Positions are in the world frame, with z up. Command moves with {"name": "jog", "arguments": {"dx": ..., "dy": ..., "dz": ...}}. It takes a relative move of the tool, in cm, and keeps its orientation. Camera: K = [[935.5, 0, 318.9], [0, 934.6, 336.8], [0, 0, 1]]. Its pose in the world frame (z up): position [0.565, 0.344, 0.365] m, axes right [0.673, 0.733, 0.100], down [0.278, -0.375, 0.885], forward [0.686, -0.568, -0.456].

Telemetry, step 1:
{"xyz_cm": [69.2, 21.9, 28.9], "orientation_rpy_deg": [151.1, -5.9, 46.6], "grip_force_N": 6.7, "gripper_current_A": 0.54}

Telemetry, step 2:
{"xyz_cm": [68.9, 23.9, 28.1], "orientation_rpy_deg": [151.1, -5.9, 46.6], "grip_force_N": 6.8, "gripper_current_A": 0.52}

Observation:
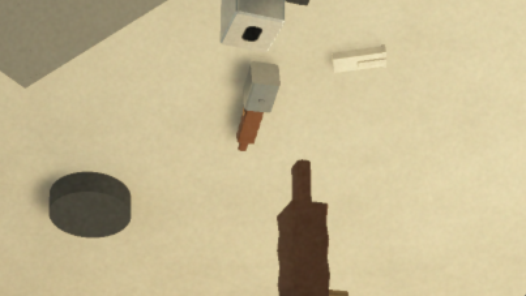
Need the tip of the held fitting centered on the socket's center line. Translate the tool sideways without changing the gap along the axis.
{"name": "jog", "arguments": {"dx": -1.2, "dy": -0.3, "dz": 0.1}}
